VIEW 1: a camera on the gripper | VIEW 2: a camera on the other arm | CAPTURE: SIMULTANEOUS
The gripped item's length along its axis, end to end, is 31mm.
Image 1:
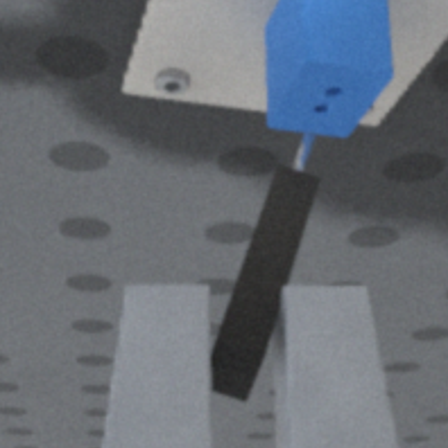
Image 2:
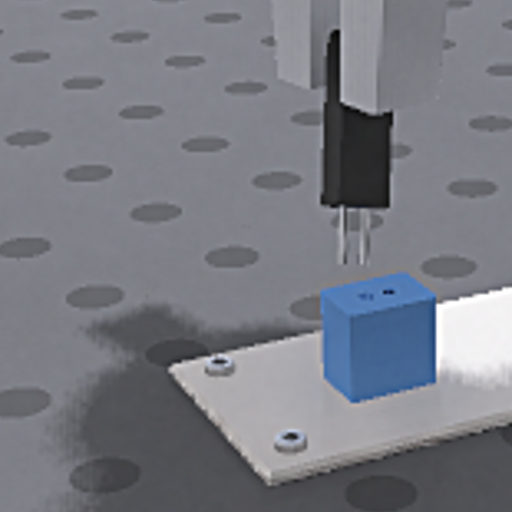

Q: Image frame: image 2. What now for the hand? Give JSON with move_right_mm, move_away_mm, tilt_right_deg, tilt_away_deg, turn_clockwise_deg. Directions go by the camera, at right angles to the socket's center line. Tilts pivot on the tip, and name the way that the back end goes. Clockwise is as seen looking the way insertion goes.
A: {"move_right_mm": 3.3, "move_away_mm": -0.2, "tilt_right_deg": -3, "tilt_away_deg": -24, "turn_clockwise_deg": 7}
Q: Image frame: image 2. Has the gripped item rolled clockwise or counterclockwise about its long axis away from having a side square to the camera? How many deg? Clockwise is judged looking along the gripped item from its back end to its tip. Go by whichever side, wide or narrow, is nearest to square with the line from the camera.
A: Can't tell exactly from this view: somewhere between 0° and 42° counterclockwise. I'd look again from closer, or from another side.
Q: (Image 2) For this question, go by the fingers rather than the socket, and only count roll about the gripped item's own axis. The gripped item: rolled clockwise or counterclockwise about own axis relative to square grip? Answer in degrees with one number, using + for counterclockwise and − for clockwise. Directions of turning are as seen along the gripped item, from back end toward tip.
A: -8
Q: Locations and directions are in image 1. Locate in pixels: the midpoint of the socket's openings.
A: [327, 101]
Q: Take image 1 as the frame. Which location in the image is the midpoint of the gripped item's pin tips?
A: [306, 148]
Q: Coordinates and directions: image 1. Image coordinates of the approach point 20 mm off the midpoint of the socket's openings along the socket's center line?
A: [336, 274]
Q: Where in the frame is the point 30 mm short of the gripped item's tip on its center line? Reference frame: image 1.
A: [234, 364]
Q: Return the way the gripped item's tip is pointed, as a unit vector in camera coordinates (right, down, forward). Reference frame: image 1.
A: [0.29, -0.76, 0.59]
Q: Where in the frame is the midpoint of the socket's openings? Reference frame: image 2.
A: [378, 293]
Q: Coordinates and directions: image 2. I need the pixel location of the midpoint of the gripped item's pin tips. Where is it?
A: [353, 264]
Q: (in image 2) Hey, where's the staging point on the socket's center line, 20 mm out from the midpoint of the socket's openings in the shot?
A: [375, 153]
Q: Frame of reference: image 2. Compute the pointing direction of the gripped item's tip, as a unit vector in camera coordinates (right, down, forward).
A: [-0.04, 1.00, -0.01]
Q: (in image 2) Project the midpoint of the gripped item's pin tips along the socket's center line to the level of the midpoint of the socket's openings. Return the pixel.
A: [353, 293]
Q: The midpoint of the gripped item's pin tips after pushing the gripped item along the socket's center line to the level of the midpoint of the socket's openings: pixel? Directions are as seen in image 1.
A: [304, 114]
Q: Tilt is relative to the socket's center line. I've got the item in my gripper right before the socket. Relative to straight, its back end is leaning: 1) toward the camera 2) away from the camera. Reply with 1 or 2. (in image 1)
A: 1
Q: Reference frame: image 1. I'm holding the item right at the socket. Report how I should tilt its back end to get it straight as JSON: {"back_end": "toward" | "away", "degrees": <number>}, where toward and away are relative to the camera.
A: {"back_end": "away", "degrees": 20}
